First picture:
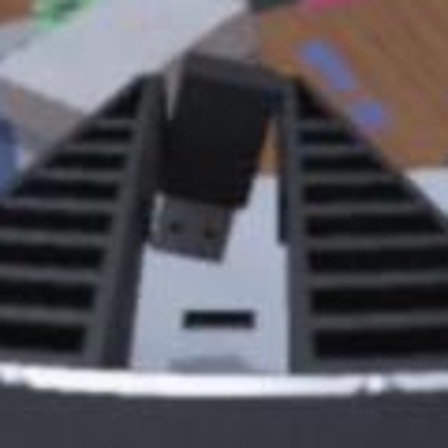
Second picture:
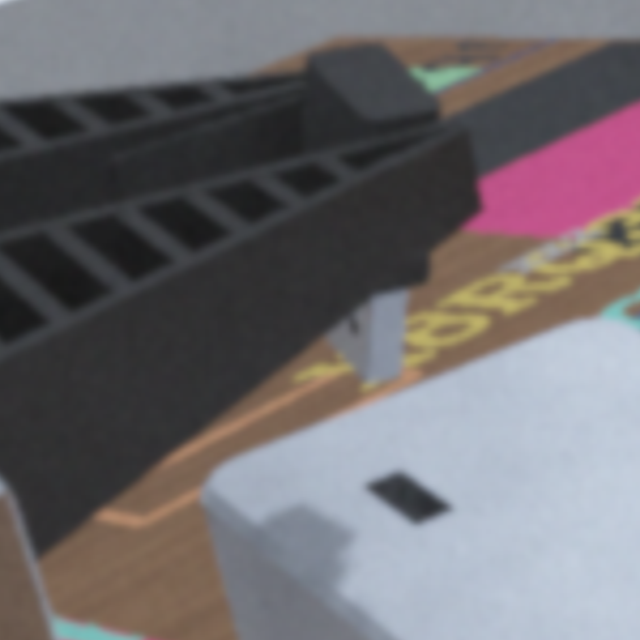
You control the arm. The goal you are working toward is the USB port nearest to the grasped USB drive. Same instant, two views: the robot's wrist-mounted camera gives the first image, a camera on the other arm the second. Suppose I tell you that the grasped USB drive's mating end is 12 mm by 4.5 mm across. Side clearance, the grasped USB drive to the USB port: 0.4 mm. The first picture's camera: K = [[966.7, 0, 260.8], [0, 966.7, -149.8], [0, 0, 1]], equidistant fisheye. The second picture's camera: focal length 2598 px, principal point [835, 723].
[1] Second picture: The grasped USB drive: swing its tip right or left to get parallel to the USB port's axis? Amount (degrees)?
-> Right, 13 deg
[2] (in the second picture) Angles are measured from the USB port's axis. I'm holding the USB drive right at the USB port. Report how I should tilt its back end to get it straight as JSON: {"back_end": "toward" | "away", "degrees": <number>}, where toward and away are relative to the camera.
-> {"back_end": "away", "degrees": 9}
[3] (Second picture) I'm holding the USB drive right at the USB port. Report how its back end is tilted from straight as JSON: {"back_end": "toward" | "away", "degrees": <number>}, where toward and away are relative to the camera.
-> {"back_end": "toward", "degrees": 9}
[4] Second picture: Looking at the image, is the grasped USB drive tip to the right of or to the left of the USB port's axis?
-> Left
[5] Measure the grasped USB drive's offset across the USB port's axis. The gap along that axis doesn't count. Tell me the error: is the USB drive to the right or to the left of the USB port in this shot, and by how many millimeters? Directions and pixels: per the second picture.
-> To the left, 2.0 millimeters
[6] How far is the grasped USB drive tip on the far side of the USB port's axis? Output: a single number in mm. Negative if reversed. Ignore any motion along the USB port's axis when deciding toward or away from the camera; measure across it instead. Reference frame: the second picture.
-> 4.4
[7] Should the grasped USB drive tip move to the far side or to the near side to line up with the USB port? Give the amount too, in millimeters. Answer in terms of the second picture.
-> Near side, 4.4 mm
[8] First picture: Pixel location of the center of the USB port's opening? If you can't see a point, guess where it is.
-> [218, 320]
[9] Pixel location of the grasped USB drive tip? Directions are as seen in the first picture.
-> [186, 251]
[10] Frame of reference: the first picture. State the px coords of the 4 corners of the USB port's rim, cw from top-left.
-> [182, 309], [255, 309], [256, 330], [181, 331]
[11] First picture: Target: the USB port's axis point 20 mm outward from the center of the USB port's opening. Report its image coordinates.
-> [215, 235]
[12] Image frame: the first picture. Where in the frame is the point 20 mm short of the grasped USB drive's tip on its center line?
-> [212, 147]
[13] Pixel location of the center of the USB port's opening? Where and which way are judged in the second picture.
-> [408, 497]
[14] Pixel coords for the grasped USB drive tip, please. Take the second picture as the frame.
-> [358, 352]
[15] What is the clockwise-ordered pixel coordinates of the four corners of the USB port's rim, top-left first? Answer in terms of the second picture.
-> [361, 485], [400, 469], [456, 508], [415, 526]
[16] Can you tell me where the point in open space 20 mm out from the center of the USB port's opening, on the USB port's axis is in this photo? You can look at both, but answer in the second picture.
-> [374, 338]
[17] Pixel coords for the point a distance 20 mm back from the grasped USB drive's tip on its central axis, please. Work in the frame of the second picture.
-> [367, 194]
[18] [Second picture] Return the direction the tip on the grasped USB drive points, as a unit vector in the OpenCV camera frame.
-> [-0.17, 0.74, 0.65]
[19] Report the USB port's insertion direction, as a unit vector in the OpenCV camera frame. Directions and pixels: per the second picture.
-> [0.09, 0.81, 0.57]
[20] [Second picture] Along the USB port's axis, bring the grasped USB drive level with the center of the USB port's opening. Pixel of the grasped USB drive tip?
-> [387, 482]
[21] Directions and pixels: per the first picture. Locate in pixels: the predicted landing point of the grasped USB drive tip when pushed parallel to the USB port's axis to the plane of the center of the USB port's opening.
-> [190, 320]
